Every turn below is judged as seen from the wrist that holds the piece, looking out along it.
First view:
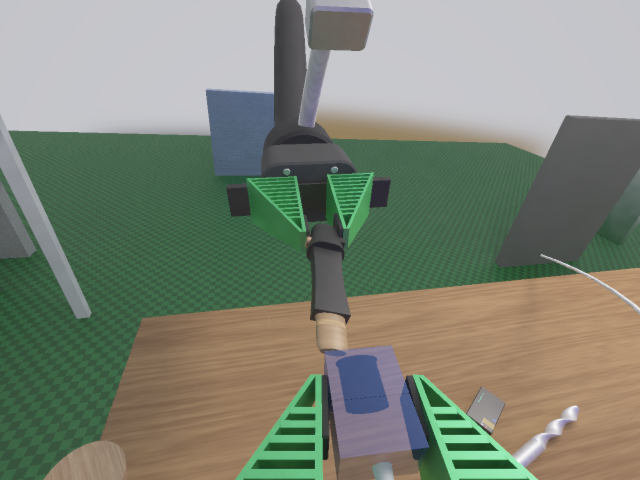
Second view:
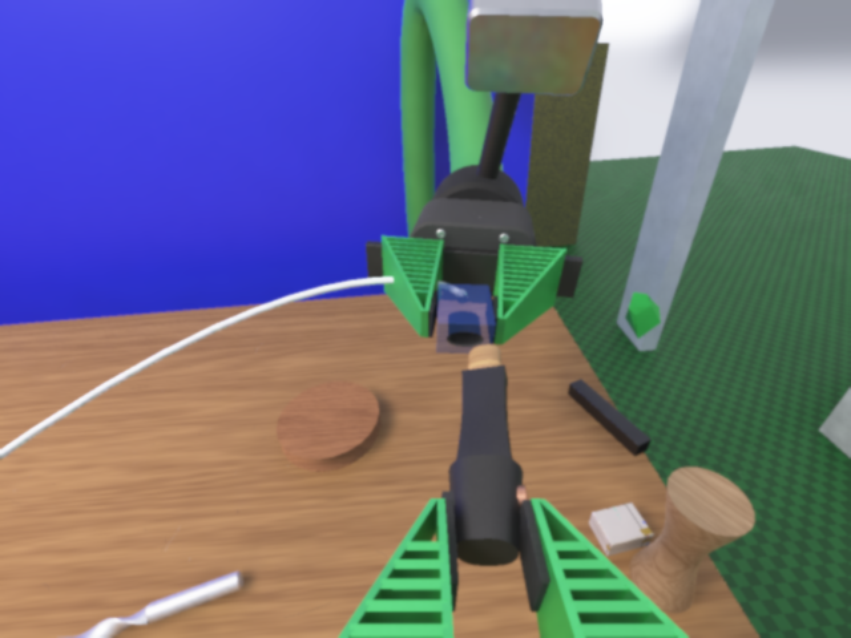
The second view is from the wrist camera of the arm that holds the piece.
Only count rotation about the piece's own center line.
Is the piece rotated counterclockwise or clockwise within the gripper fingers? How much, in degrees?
Counterclockwise, 16 degrees
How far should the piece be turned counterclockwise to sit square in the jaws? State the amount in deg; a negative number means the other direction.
-16
